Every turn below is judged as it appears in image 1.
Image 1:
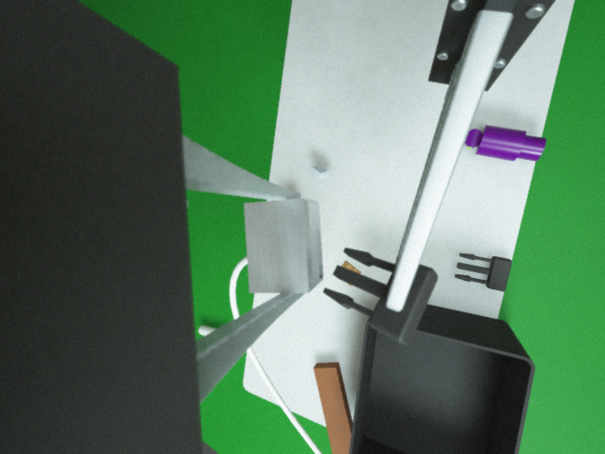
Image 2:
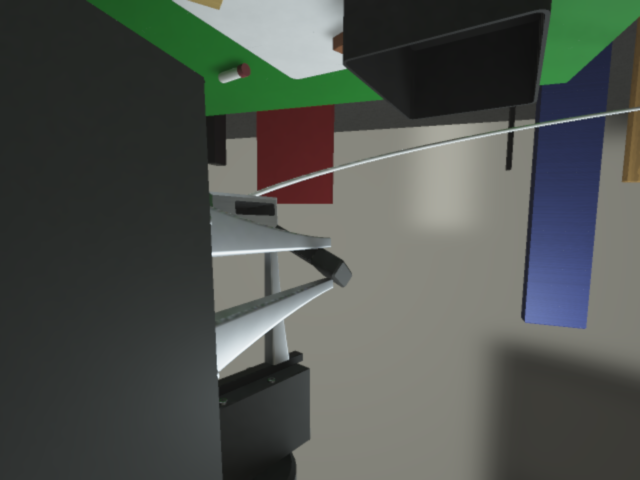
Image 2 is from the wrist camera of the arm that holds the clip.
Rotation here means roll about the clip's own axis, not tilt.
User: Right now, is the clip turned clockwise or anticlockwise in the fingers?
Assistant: clockwise
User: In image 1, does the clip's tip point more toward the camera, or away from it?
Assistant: away
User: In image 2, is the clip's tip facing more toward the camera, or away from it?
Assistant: away
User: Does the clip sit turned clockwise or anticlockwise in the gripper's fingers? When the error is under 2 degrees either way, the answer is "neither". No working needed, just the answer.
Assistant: clockwise
